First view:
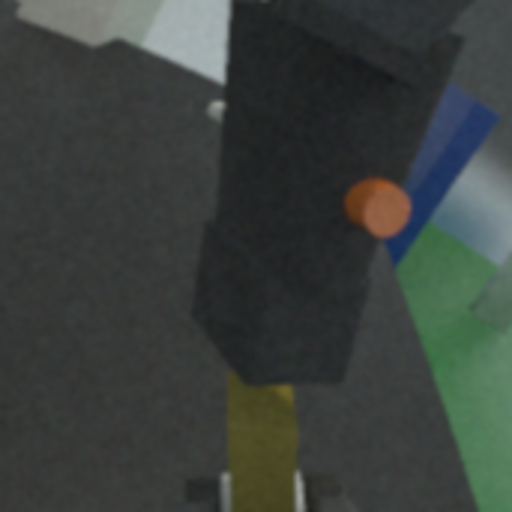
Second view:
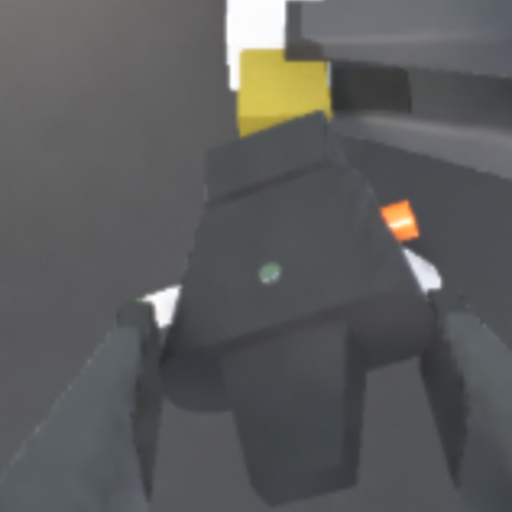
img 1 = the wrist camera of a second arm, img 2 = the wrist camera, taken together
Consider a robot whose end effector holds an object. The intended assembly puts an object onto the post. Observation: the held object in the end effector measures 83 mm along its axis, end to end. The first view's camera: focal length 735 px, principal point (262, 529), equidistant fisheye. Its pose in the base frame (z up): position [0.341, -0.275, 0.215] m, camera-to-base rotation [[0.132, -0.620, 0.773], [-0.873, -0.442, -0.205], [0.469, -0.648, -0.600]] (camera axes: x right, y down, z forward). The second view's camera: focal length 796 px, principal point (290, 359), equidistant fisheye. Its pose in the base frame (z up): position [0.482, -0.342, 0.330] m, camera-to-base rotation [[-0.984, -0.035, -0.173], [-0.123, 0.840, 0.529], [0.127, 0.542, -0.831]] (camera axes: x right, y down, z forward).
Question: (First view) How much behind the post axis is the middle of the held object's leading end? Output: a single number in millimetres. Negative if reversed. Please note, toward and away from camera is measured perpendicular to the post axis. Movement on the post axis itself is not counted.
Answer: 1.9
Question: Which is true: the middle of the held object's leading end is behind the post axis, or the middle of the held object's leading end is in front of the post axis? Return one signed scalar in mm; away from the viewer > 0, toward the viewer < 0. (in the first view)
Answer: 1.9
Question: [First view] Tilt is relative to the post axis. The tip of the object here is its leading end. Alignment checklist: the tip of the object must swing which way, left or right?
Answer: right
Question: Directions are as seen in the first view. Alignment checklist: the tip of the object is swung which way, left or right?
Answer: left
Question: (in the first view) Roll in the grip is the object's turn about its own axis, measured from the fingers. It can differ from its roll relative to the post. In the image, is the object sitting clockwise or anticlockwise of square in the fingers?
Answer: anticlockwise
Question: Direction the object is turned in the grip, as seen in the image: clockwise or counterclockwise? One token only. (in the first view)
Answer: counterclockwise
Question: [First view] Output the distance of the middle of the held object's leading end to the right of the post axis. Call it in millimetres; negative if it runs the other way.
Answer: 0.7
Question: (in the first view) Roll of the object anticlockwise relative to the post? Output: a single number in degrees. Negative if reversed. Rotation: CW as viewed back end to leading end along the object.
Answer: 21
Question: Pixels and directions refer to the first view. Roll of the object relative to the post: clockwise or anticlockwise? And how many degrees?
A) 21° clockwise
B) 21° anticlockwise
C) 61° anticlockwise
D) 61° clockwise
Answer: B
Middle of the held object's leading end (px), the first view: (263, 346)
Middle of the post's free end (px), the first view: (260, 397)
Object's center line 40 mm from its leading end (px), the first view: (311, 118)
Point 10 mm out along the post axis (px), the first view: (259, 345)
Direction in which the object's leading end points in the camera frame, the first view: [-0.18, 0.77, 0.61]
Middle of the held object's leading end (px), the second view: (278, 159)
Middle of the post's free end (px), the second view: (285, 133)
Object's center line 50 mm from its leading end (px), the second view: (291, 325)
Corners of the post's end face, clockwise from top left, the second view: (238, 117), (331, 114), (329, 148), (240, 151)
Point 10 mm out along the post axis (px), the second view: (287, 164)
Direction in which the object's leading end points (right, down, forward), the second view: [-0.06, -0.77, 0.63]
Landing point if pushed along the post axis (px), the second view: (276, 131)
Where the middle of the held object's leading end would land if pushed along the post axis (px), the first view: (264, 392)
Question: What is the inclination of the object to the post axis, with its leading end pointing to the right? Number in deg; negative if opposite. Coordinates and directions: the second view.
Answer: -1
